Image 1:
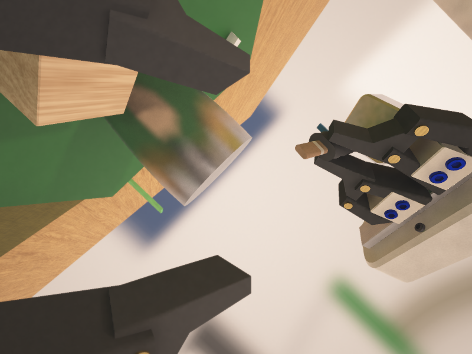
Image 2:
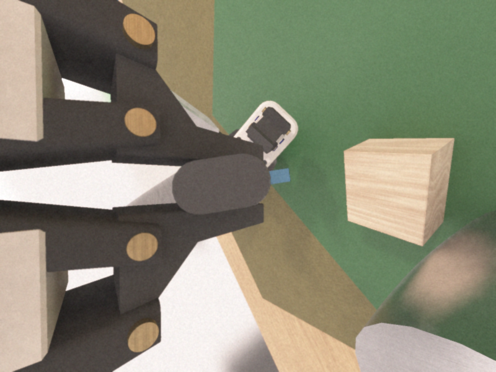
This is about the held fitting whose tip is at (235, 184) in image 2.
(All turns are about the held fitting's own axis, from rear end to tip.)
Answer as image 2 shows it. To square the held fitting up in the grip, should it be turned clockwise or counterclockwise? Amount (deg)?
Clockwise, 9°
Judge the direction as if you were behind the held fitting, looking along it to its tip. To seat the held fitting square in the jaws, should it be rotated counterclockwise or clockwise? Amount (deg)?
Clockwise, 9°
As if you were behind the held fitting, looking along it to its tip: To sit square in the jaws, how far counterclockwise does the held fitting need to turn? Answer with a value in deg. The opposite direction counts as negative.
-9
